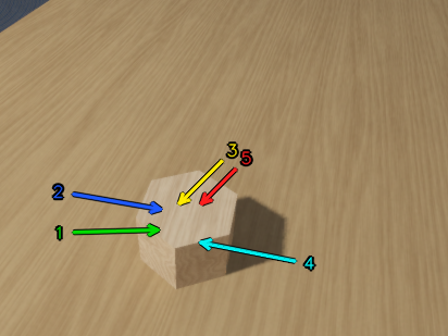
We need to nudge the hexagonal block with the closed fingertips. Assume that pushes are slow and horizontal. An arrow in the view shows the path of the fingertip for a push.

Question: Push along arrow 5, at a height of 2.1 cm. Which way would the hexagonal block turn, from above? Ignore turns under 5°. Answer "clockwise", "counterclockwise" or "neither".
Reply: neither
